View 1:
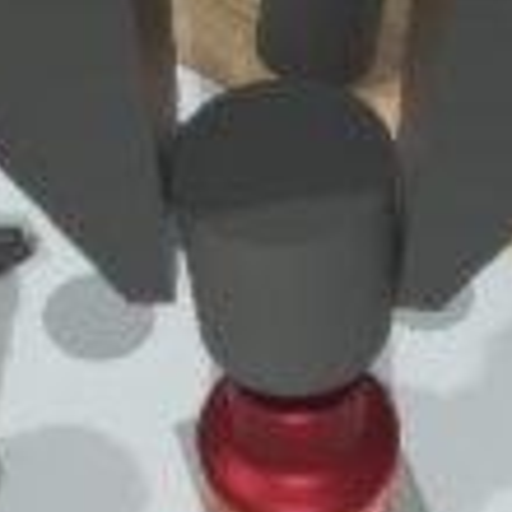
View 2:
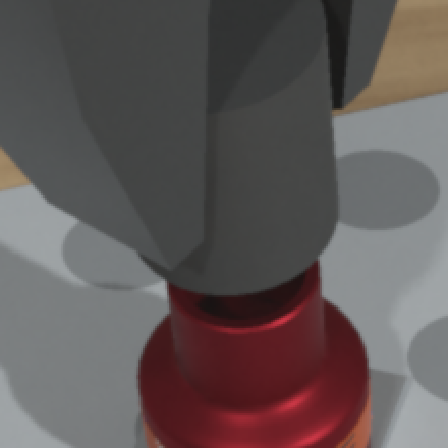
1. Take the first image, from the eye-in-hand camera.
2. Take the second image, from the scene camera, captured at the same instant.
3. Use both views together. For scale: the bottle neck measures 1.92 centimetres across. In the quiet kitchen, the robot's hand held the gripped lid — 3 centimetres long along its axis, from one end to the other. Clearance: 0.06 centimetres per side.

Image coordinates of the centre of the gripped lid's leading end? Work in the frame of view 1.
(295, 313)

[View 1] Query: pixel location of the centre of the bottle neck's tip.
(296, 358)

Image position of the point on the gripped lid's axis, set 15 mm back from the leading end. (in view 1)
(289, 240)

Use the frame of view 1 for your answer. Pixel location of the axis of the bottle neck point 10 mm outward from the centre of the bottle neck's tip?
(295, 315)

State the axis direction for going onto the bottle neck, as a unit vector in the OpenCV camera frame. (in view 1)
[0.03, 0.45, 0.89]

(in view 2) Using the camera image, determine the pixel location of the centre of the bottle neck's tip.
(242, 271)

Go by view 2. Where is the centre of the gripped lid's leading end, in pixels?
(233, 214)

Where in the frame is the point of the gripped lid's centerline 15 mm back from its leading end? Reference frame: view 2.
(221, 126)

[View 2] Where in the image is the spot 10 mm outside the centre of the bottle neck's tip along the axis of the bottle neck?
(236, 215)

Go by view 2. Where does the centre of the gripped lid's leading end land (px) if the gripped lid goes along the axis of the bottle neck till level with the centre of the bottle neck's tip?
(239, 269)

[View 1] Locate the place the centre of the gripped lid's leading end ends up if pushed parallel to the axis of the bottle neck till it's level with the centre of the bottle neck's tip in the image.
(296, 355)

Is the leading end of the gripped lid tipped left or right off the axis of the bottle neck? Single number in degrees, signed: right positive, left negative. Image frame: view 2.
+1
